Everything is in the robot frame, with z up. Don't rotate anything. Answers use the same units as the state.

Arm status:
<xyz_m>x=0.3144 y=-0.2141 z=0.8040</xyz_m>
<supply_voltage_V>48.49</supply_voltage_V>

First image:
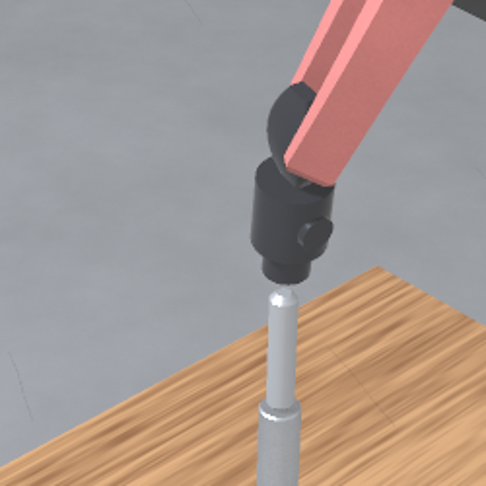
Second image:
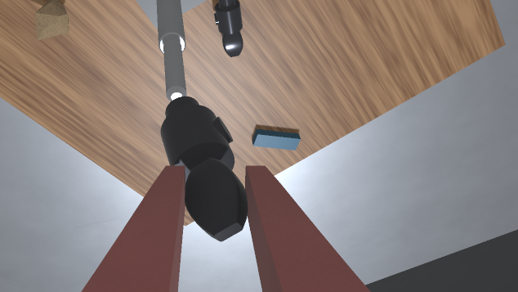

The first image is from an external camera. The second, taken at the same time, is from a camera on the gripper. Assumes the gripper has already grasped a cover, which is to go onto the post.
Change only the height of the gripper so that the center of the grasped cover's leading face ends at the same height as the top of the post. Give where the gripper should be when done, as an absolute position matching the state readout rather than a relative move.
x=0.3144 y=-0.2141 z=0.7954
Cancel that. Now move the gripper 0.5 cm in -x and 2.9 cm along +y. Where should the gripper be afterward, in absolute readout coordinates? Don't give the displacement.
x=0.3094 y=-0.1851 z=0.8040
